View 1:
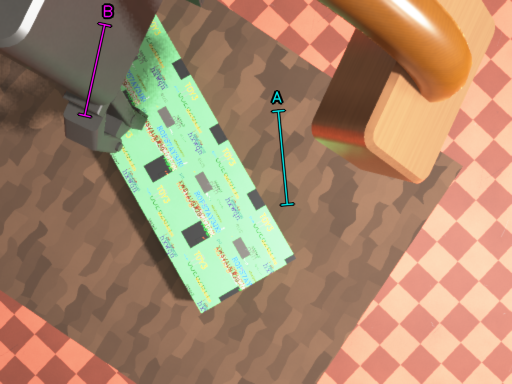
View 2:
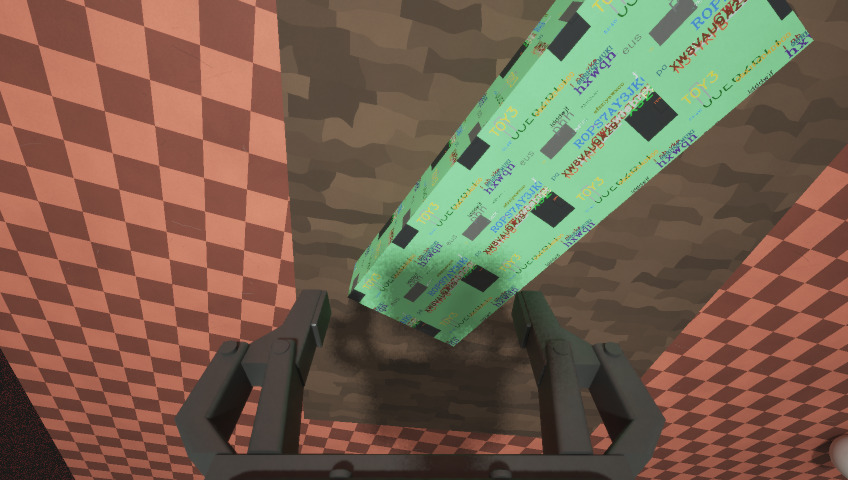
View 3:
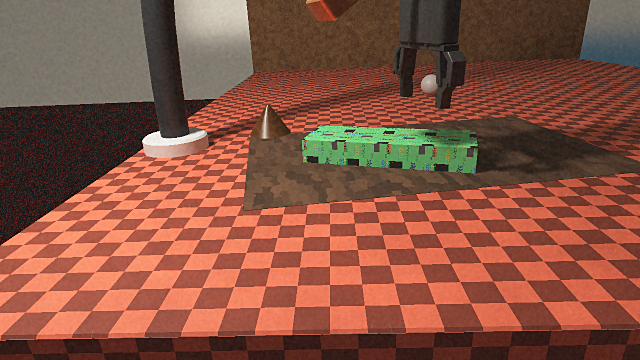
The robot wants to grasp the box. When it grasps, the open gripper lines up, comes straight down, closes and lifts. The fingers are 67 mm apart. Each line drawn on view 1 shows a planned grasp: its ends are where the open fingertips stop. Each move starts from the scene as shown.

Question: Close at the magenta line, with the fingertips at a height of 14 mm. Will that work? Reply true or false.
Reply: false

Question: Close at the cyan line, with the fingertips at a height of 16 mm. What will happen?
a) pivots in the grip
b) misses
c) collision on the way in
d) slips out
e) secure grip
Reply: b
